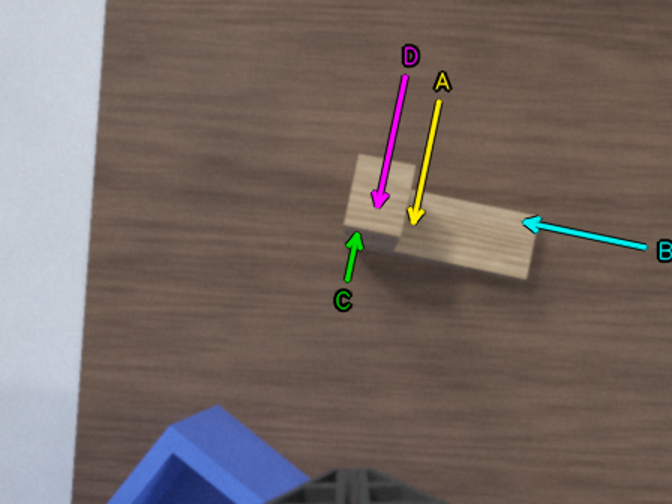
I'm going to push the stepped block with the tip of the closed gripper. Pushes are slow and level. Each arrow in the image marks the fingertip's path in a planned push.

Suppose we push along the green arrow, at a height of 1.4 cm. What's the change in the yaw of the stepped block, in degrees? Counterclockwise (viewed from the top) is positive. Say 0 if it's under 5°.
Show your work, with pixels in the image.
The push goes from [347, 280] to [357, 235].
In the image, it goes mostly up.
The center of mass is at [412, 219].
The push's line passes left of the center of mass.
Pushing up, left of the center of mass, turns it clockwise.
Answer: -9
